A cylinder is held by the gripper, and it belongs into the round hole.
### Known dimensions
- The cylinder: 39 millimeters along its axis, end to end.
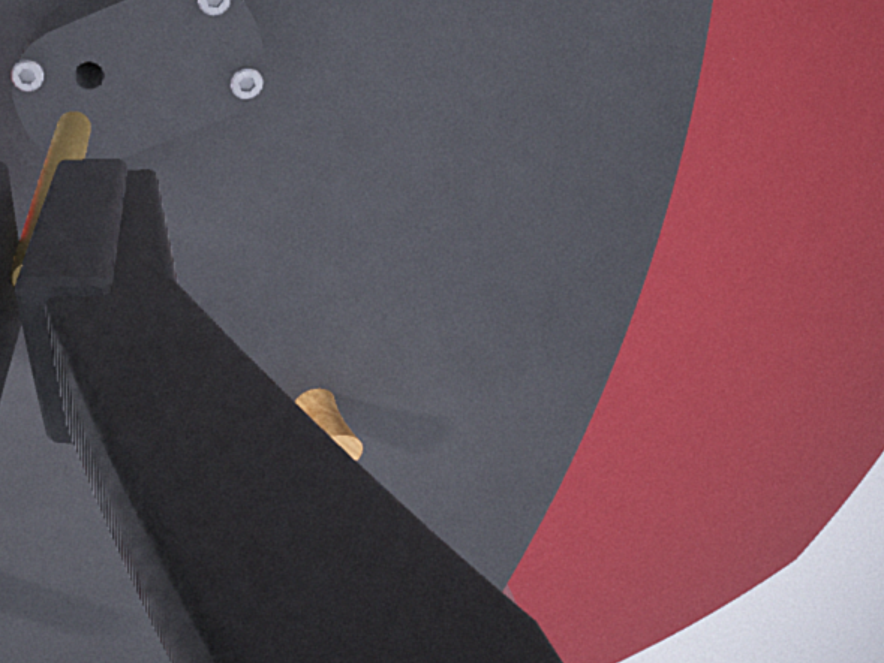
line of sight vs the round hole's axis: 19°
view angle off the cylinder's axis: 24°
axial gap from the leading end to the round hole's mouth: 2.27 cm
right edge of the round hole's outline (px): (103, 78)
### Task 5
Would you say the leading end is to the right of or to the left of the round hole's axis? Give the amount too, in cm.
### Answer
left, 0.09 cm
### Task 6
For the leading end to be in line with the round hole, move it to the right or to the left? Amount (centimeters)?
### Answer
right, 0.09 cm
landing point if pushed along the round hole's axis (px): (83, 76)
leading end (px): (74, 125)
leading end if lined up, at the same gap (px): (80, 124)
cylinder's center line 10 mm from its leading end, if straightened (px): (69, 154)
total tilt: 2°
